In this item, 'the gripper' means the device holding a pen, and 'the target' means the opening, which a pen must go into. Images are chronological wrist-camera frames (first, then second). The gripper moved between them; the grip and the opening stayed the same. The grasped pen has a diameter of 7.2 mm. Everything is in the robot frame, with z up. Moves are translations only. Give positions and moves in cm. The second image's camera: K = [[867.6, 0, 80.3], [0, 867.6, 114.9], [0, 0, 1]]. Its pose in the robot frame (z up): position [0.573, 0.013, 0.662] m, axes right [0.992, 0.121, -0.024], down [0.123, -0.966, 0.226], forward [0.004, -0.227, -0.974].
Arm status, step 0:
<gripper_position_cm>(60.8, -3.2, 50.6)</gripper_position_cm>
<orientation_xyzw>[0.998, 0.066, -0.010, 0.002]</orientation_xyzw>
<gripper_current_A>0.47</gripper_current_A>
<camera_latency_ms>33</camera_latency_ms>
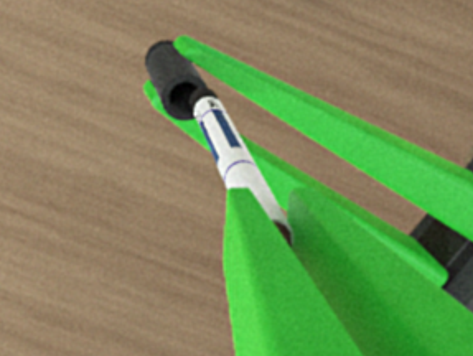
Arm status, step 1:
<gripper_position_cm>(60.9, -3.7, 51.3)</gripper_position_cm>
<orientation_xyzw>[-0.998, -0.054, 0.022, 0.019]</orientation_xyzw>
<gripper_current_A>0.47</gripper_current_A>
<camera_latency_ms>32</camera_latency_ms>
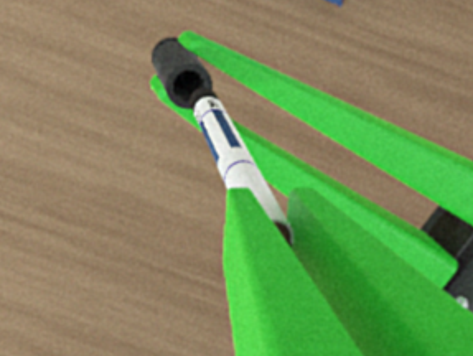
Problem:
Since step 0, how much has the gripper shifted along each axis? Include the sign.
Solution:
(0.1, -0.5, 0.7)
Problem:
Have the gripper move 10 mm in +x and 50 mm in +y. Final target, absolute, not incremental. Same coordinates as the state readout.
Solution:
(61.9, 1.3, 51.3)
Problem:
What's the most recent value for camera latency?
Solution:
32 ms
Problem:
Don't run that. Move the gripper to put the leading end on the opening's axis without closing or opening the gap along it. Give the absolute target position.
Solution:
(60.8, -3.7, 51.3)
